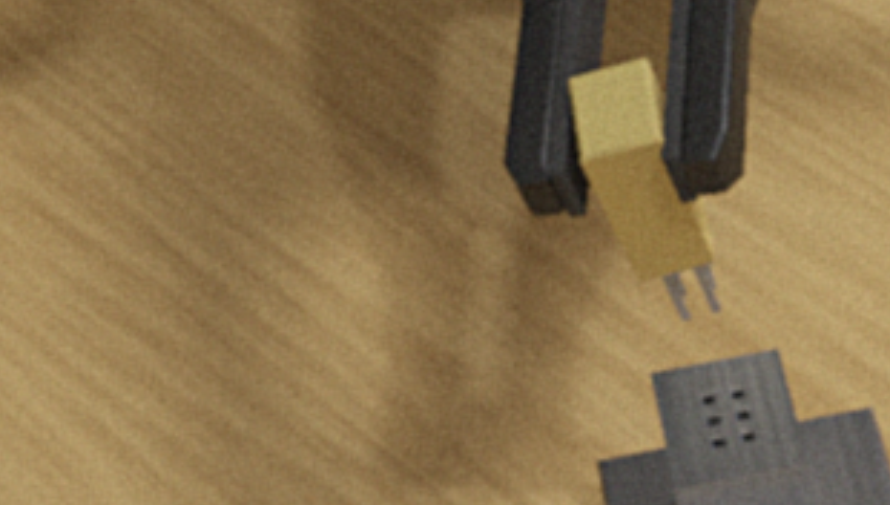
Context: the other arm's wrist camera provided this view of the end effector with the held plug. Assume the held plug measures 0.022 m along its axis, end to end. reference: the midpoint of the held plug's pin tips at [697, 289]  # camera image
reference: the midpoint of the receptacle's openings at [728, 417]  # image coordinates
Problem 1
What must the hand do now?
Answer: Swing the held plug's rear end 10° right and 5° to the far side, pivoting on its bottom. Turn it 3° counterclockwise, as seen from its rear end. Shift the held plug 0.6 mm right and 3.9 mm to the near side. Then slide it straight in.
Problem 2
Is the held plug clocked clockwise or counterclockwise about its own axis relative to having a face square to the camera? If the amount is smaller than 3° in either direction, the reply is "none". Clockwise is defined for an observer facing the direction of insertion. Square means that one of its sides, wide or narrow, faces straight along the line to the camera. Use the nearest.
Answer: Clockwise
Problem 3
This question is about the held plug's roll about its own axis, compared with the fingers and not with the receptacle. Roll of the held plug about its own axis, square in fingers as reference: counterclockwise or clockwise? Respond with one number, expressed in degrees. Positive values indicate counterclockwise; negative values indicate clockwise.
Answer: 11
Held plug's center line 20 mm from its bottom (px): [619, 121]
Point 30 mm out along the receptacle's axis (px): [677, 142]
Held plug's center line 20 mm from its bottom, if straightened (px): [661, 95]
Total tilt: 11°
